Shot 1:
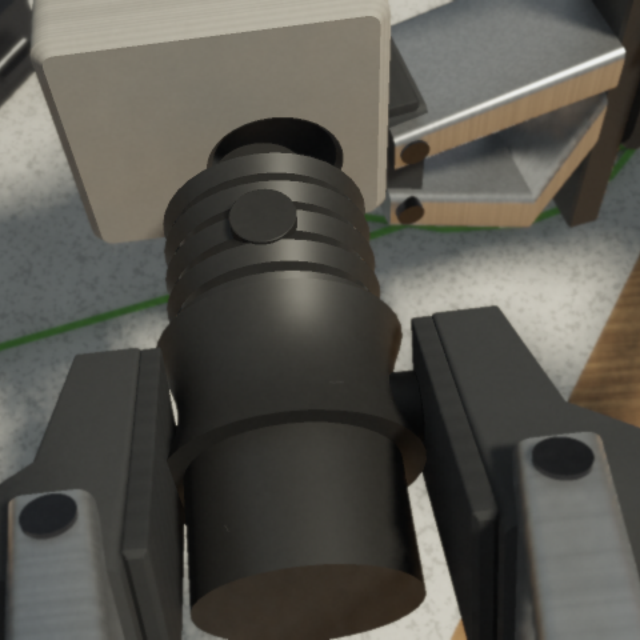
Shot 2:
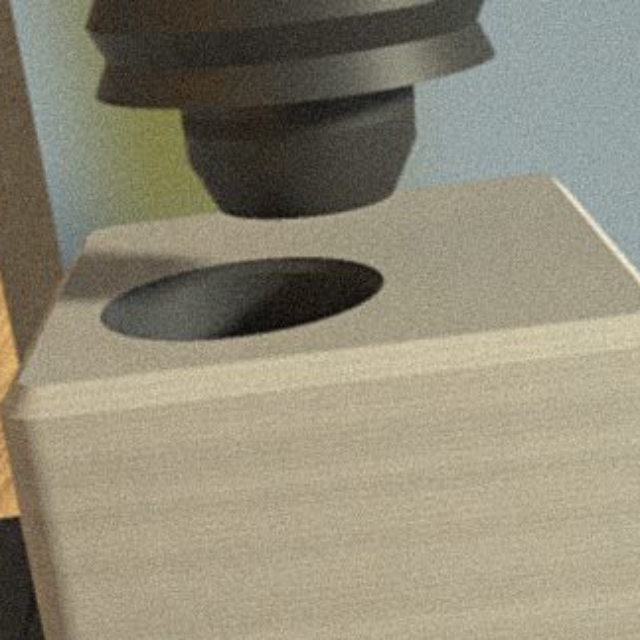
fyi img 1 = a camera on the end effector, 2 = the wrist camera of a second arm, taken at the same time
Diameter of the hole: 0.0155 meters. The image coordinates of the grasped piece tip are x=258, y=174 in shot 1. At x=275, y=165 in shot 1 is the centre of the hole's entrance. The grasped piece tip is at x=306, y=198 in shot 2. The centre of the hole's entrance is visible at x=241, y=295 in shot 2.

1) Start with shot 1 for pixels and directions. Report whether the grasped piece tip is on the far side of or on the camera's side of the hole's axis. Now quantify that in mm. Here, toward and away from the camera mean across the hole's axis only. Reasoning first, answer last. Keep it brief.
Shot 1: tip at x=258, y=174, hole at x=275, y=165
Shot 2: tip at x=306, y=198, hole at x=241, y=295
Let g be the gap along the axis, d the offset away from shot 1's camera, and s the offset to the right in shot 1
s ≈ -2.1 mm
In shot 1 it looks 0.7 mm out along the axis: 0.76 g + 0.65 d + 0.01 s = 0.7
In shot 2 it looks 4.6 mm across the axis (right is positive): -1.0 d - 0.06 s = 4.6
Solving: g = 4.8 mm, d = -4.5 mm
So: camera's side, 4.5 mm
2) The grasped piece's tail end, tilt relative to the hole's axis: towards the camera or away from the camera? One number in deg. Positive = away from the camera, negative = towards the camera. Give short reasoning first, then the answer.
If it were straight, the grasped piece would be seen about 50° from end-on
It's seen about 48° from end-on
Its tail end leans 50 - 48 = 2° towards the camera, so its tip points away from the camera
So: -2
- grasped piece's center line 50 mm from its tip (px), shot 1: x=305, y=582
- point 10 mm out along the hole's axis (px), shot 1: x=283, y=229
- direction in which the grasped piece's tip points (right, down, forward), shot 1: [-0.08, -0.83, 0.55]
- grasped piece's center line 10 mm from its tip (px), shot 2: x=289, y=25
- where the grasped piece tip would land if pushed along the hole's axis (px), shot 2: x=316, y=277
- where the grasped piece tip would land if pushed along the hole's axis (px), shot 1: x=255, y=143
